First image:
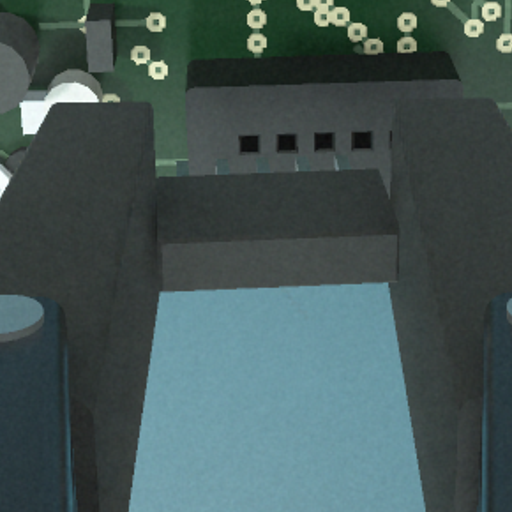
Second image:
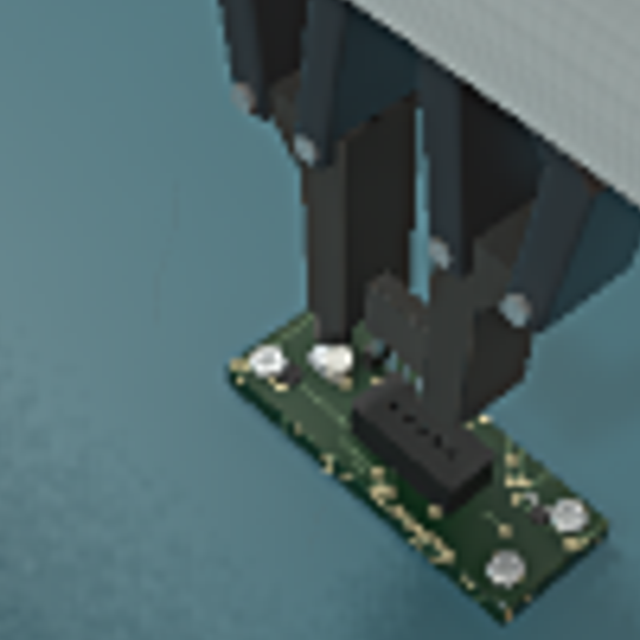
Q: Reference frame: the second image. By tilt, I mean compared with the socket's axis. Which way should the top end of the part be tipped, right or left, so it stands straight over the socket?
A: It should be tipped left.

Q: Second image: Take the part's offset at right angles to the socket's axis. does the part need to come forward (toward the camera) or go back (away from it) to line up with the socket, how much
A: forward, 4.8 mm

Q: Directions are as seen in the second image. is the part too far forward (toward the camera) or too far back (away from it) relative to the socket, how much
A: too far back, 4.8 mm

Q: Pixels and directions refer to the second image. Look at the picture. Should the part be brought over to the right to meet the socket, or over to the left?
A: right

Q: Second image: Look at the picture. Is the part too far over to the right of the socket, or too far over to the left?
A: left

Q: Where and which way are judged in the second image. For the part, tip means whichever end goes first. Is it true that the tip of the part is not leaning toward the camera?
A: Yes

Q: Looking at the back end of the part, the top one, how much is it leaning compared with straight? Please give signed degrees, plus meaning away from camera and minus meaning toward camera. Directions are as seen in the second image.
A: -2.0°

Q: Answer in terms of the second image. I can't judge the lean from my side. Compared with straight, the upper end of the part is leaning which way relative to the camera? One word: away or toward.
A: toward
